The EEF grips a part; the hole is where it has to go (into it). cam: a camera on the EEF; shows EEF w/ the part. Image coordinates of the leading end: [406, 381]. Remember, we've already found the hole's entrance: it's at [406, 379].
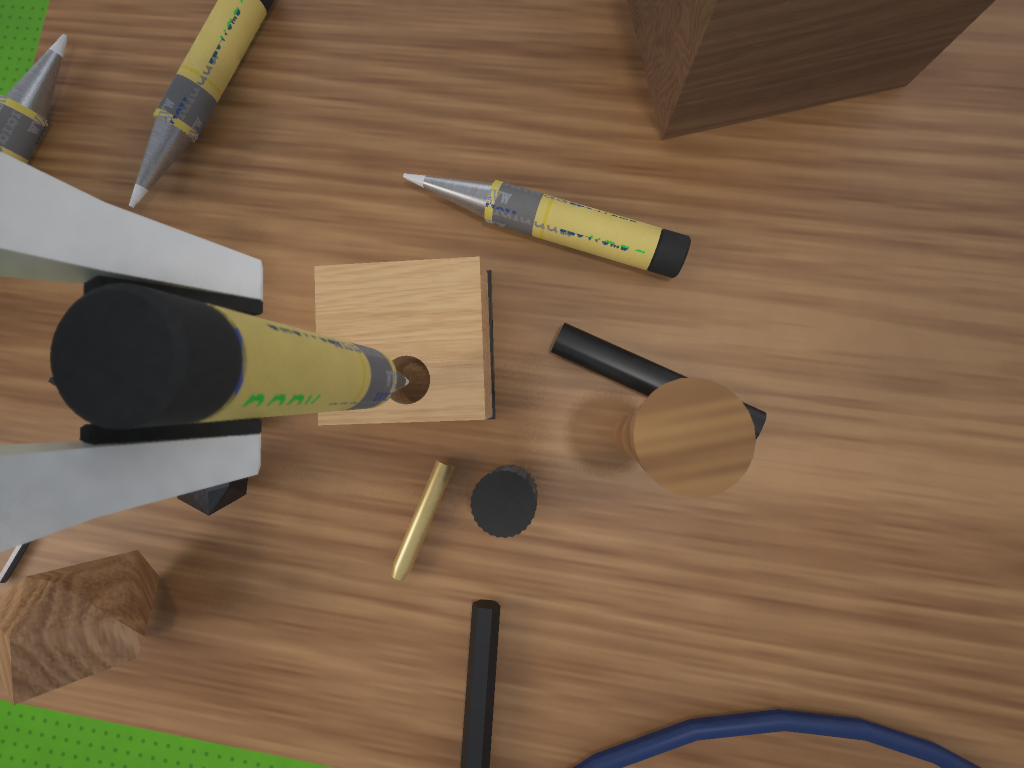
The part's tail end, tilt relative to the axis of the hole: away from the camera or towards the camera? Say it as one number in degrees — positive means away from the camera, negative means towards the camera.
0
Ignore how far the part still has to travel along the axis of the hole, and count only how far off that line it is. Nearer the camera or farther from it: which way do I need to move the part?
Farther from it.
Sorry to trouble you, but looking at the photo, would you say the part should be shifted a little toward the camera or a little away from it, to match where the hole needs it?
away
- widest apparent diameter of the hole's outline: 49 px
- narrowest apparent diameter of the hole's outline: 47 px
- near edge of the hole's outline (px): [430, 382]
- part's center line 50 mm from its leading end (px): [352, 376]
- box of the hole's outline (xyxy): [382, 355, 430, 404]
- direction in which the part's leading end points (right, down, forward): [0.07, 0.03, 1.00]
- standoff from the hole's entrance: 1.7 mm
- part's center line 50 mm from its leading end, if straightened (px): [352, 376]
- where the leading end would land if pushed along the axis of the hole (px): [408, 382]
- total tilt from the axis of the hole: 0°
